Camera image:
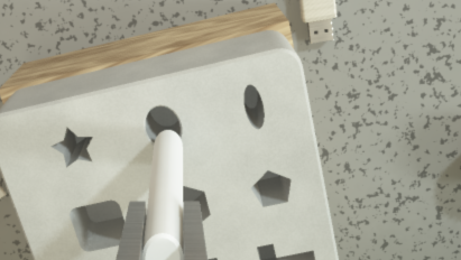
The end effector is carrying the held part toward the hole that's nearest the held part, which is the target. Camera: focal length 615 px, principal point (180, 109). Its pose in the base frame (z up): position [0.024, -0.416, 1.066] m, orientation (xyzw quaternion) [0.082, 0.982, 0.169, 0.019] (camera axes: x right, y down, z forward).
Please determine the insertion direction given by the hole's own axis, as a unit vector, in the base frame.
[0.00, 0.00, -1.00]
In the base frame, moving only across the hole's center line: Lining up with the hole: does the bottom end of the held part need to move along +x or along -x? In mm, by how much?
+x, 0.7 mm
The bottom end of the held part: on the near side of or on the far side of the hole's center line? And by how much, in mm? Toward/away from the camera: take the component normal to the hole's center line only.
Far side, 8.5 mm
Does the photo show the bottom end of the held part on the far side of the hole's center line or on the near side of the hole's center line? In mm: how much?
Far side, 8.5 mm
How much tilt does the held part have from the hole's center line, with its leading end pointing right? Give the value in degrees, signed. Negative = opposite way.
-1
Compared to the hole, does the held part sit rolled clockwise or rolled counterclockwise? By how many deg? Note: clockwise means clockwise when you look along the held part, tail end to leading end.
Clockwise, 14 deg
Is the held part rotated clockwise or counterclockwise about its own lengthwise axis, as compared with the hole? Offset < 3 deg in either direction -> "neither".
Clockwise
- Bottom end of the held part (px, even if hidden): (168, 147)
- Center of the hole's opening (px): (162, 127)
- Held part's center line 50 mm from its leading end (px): (165, 205)
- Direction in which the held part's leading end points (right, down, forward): [0.00, -0.34, 0.94]
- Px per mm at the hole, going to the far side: 2.2
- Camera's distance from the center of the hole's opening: 25.6 cm
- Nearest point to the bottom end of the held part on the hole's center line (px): (162, 128)
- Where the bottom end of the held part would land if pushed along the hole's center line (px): (168, 147)
